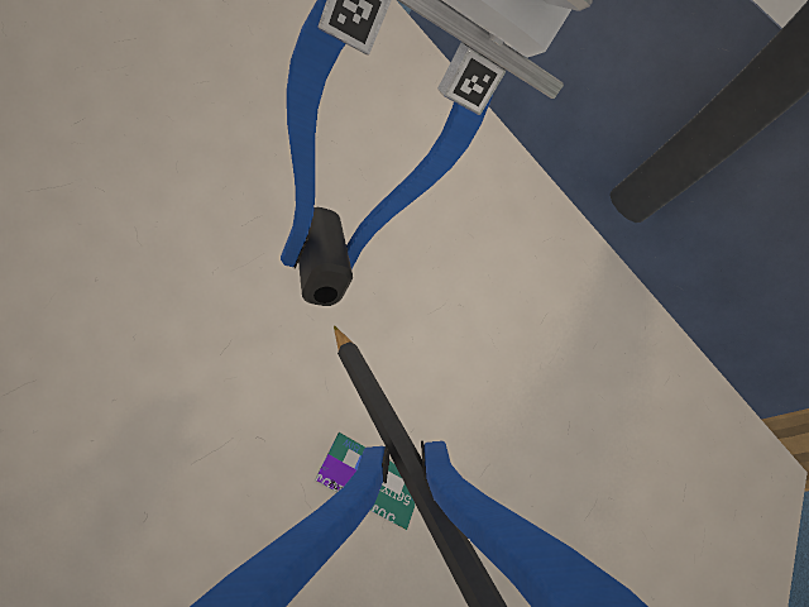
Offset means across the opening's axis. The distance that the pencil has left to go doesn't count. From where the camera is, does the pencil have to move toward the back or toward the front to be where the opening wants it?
back
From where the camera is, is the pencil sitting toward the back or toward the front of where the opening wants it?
front
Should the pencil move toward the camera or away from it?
away
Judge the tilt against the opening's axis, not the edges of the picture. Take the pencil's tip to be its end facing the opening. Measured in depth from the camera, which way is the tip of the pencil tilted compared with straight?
Away from the camera
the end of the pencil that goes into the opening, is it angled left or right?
left
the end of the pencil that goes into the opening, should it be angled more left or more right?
right
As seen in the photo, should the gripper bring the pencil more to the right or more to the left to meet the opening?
It should bring it more to the left.
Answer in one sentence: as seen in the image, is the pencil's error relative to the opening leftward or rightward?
Its error is rightward.
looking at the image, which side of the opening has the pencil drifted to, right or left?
right
